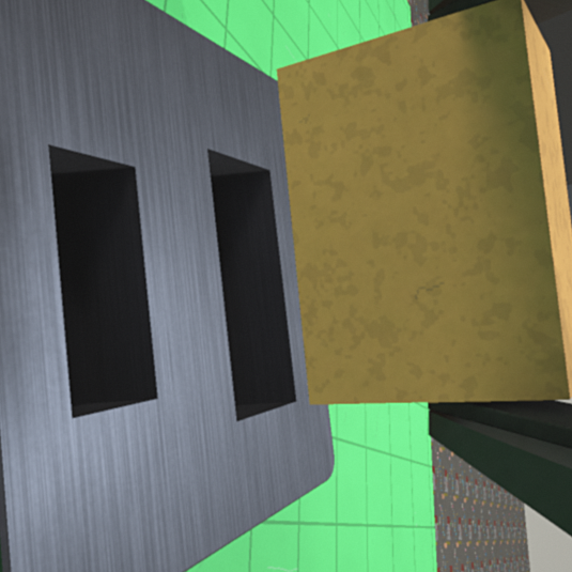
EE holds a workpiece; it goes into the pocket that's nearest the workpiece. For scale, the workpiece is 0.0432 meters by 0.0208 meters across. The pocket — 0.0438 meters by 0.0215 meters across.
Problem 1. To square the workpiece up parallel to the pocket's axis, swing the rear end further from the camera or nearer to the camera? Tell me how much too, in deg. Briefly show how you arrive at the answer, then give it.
If it were straight, the workpiece would be seen about 68° from end-on
It's seen about 65° from end-on
Its rear end leans 68 - 65 = 3° nearer to the camera, so its leading end points further from the camera
So: 3 degrees further
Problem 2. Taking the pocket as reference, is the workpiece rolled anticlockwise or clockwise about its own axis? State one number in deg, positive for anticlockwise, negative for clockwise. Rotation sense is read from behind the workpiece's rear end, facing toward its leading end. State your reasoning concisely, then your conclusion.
Across its leading end, its midline runs from (313, 89) to (344, 392)
Matched to the pocket, that would run from (313, 89) to (343, 392)
So it's rolled about 1° anticlockwise
So: +1
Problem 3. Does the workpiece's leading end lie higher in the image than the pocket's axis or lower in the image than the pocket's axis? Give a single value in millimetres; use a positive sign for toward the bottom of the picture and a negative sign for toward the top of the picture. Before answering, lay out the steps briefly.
Leading end at (328, 238), pocket at (106, 280)
Gap along the axis ≈ 42.9 mm
Pushed straight in, it lands at (97, 280)
Its miss has a component of 1.7 px toward the top of the picture
Scale that way ≈ 5.84 px/mm
Offset = 1.7 / 5.84 = 0.3 mm
So: -0.3
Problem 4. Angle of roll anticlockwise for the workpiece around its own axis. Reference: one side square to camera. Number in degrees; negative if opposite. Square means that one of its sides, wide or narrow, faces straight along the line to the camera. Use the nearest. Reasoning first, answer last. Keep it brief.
Across its leading end, its midline runs from (313, 89) to (344, 392)
Square to the camera, that would run from (304, 85) to (351, 388)
So it's rolled about 7° clockwise
So: -7
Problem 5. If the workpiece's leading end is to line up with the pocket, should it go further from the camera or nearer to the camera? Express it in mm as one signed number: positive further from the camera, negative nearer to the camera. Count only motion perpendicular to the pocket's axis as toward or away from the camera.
+2.3
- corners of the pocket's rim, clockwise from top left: (48, 144), (135, 166), (158, 398), (72, 418)
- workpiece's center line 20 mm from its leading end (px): (470, 216)
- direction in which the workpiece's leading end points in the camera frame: [-0.86, 0.11, 0.49]
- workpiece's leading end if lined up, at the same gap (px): (334, 239)
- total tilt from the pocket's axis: 3 degrees
